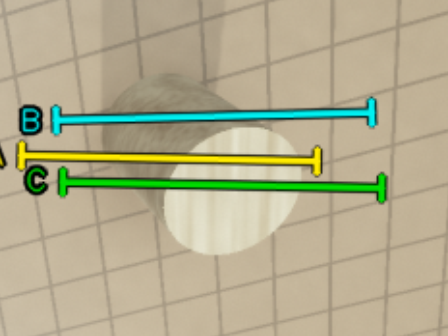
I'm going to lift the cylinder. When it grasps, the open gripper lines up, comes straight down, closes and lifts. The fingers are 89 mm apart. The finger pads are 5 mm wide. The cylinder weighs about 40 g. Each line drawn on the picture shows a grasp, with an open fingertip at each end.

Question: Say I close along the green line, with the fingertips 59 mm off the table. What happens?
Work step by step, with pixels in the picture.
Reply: Open fingertips: (62, 182) and (381, 188)
Way in: clear.
The fingers overlap it by 4 mm from their tips.
Width at the pads: 35 mm
Once gripped, the pads press on it head-on.
Weight: about 40 g
Center of mass: (190, 158), 1 mm horizontally from the middle of where it's gripped
The pads can hold that.
Answer: It's held firmly, and lifts cleanly.
